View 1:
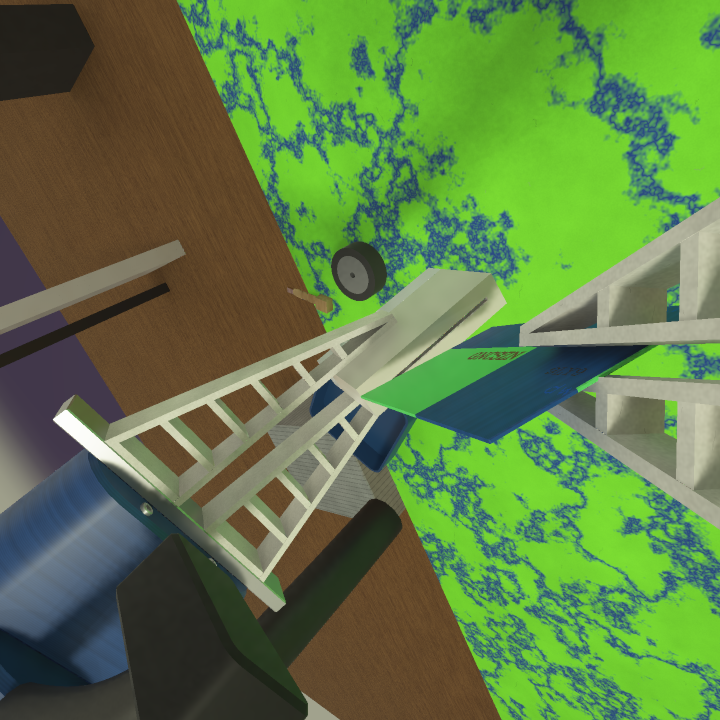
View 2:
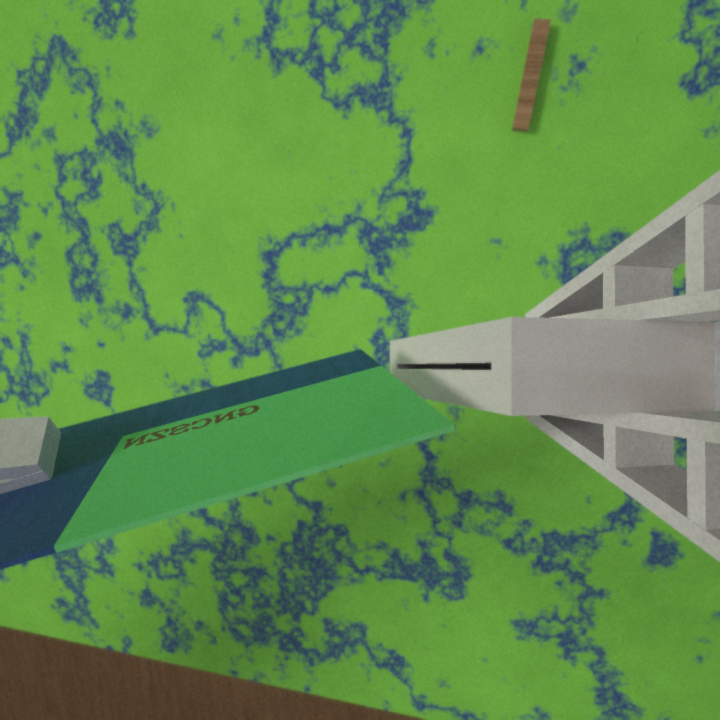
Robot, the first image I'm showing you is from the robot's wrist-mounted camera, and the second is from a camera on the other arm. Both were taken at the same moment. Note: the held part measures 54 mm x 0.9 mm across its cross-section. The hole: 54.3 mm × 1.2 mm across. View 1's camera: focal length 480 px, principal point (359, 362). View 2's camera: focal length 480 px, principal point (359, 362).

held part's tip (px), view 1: (428, 361)
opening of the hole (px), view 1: (434, 344)
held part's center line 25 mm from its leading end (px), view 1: (460, 362)
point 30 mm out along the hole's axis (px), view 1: (484, 362)
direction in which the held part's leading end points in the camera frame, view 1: [-0.24, -0.01, 0.97]
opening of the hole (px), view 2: (431, 366)
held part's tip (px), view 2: (395, 378)
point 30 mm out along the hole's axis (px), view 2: (289, 366)
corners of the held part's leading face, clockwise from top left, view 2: (362, 349), (451, 420), (452, 426), (363, 353)
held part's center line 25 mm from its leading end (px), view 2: (267, 413)
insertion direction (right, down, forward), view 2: [0.98, 0.00, 0.20]
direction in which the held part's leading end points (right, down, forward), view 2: [0.95, -0.26, 0.18]
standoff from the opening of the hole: 10 mm
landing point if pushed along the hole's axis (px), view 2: (447, 377)
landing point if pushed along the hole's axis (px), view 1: (414, 355)

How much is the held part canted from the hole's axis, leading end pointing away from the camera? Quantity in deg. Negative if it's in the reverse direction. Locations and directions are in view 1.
12

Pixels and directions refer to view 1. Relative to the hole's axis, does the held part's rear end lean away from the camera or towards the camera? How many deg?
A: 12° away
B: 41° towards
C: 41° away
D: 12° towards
D

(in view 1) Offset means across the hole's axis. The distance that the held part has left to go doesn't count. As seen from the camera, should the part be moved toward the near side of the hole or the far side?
far

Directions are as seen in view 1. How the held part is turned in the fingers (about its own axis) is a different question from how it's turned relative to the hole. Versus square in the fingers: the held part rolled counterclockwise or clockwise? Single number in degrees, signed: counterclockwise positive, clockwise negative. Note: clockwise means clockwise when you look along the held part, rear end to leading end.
27

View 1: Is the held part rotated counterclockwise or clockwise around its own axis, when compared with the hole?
clockwise

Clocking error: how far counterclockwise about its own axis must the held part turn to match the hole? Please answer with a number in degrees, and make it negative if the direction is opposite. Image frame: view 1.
14

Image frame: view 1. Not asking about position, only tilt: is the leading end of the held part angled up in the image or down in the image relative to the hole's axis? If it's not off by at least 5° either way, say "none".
down

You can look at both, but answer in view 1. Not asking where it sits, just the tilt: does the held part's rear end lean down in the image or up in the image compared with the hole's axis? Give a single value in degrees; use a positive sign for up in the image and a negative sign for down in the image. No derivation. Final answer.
8

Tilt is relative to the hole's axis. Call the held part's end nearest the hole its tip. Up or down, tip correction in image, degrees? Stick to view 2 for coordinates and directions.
Down 15°

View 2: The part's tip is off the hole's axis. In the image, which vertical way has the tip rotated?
Up

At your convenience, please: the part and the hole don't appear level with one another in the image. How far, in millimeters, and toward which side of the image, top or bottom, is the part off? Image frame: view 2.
Toward the bottom, 2 mm

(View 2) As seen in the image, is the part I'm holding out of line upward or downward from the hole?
downward
